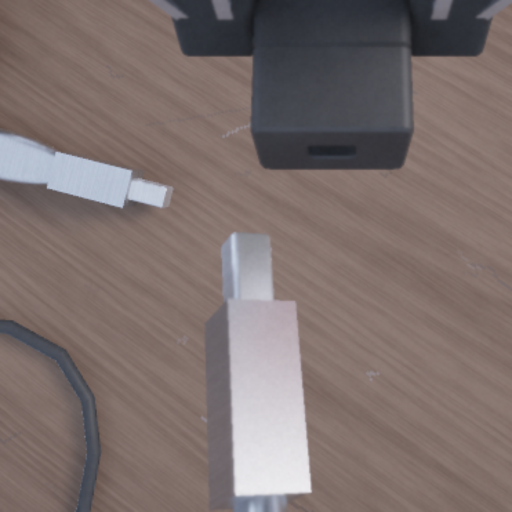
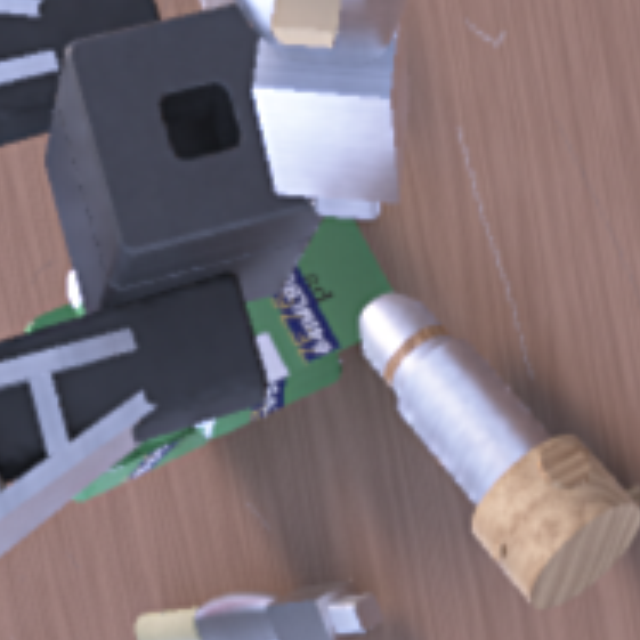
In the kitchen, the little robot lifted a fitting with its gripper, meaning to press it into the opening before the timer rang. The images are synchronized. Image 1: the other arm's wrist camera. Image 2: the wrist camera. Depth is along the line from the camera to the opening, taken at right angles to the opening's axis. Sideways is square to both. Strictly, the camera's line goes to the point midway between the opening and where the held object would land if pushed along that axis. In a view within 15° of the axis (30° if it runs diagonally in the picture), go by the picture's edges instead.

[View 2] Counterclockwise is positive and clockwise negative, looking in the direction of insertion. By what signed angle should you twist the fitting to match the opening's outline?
+24.0°
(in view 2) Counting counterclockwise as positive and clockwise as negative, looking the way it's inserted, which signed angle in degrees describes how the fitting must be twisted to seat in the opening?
24.0°
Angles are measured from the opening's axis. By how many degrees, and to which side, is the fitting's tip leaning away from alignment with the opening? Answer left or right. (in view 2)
12.7 degrees, right
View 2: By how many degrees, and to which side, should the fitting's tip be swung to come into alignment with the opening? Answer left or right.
12.7 degrees, left
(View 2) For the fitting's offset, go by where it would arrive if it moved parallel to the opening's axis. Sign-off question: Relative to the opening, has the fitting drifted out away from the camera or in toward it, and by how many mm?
In toward the camera, 2.9 mm
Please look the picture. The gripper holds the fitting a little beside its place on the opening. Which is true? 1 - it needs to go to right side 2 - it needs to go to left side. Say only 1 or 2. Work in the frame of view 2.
2
